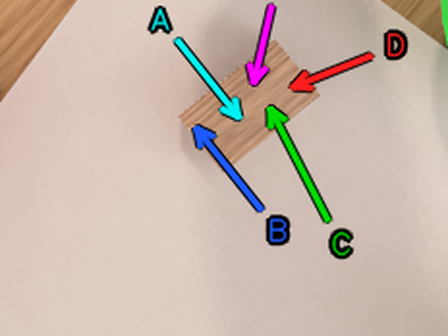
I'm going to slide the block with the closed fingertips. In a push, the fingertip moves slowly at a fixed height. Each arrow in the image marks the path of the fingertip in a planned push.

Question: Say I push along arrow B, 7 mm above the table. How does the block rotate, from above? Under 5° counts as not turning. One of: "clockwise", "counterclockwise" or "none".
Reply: clockwise
